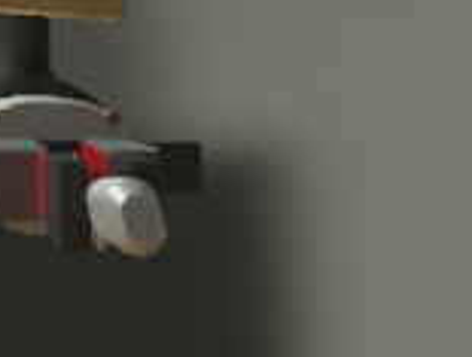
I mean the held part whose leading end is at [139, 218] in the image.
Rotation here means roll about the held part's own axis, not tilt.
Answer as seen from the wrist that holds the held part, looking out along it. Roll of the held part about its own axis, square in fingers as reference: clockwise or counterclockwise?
Clockwise
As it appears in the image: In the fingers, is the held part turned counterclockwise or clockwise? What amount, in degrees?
13° counterclockwise
